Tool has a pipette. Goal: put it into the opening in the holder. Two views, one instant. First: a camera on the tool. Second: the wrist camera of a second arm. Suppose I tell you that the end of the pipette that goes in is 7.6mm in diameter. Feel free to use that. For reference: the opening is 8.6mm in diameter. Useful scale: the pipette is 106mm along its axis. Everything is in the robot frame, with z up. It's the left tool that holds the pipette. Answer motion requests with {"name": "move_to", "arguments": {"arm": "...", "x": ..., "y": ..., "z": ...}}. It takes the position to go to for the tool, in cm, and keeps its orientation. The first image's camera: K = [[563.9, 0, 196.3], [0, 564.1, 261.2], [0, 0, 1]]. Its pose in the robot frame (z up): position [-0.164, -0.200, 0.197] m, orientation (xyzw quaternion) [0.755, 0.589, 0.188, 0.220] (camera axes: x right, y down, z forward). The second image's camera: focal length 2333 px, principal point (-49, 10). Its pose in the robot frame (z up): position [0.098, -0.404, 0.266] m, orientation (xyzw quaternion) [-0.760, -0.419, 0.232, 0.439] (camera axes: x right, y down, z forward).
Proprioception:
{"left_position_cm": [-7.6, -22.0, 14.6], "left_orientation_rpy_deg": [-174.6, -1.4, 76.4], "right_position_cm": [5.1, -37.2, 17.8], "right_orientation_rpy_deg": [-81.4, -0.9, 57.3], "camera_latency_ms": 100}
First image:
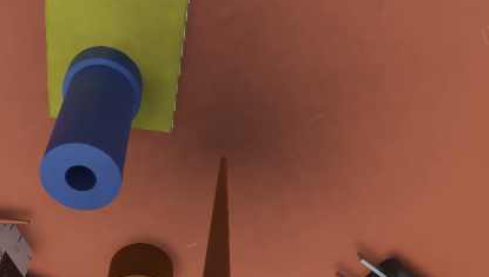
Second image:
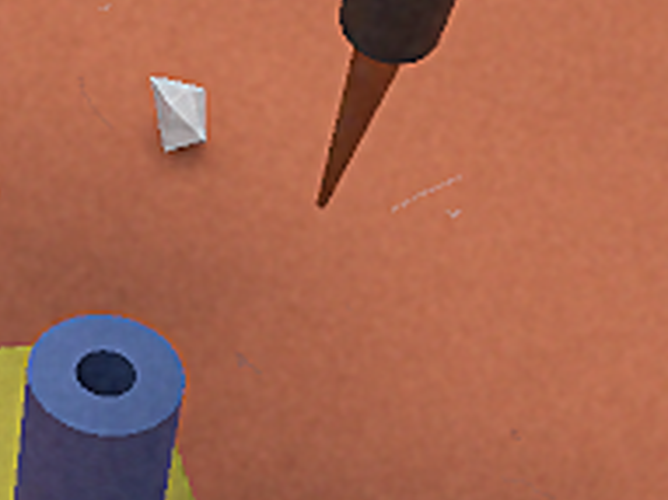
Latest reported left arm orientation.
[-174.6, -1.4, 76.4]

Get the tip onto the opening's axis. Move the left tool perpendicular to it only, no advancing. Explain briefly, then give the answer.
Now at [-7.6, -22.0, 14.6]
Move by [0.4, -4.0, -0.3]
x: -7.6 + 0.4 = -7.2
y: -22.0 - 4.0 = -26.0
z: 14.6 - 0.3 = 14.3
So: {"name": "move_to", "arguments": {"arm": "left", "x": -7.2, "y": -26.0, "z": 14.3}}
